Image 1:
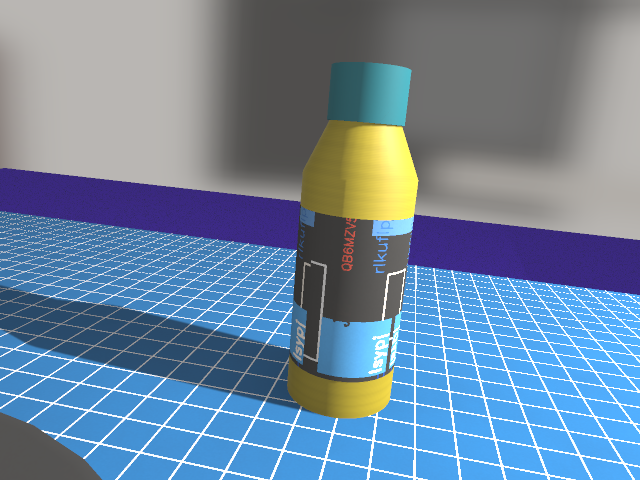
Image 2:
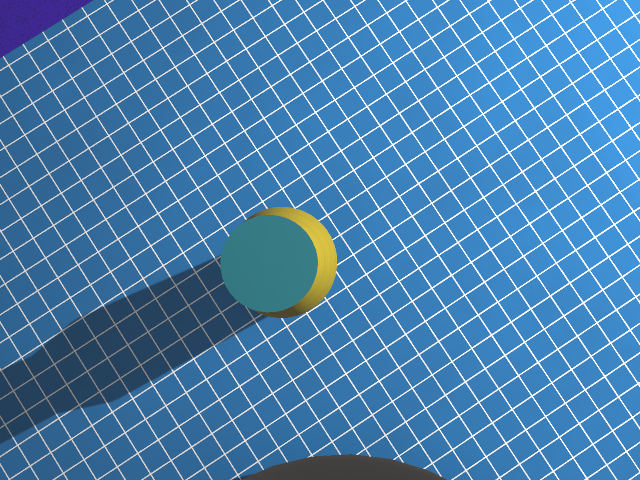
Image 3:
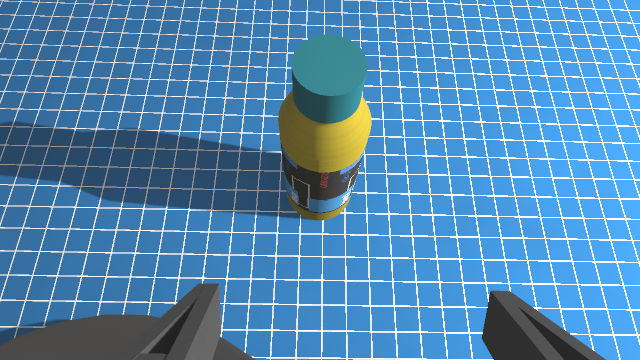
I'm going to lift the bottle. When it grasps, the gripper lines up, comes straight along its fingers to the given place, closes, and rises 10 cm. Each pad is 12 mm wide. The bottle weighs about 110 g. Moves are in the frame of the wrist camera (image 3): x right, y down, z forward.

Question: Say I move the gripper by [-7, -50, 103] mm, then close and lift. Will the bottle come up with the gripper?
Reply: Yes.
